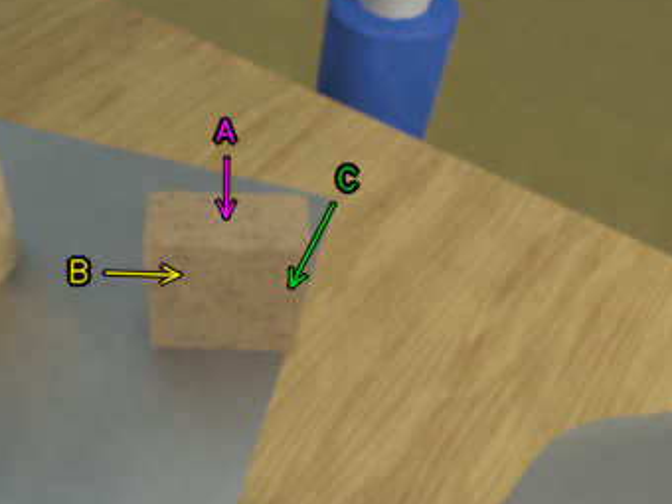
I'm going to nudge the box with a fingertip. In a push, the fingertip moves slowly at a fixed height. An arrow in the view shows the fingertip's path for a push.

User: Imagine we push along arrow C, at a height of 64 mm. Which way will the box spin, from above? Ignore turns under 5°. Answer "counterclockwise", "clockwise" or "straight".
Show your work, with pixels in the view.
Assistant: The push goes from (333, 203) to (291, 286).
In the view, it goes mostly down.
The center of mass is at (224, 274). Projected to the push's height, it's at (226, 230).
The push's line passes right of the center of mass.
Pushing down, right of the center of mass, turns it clockwise.
Answer: clockwise
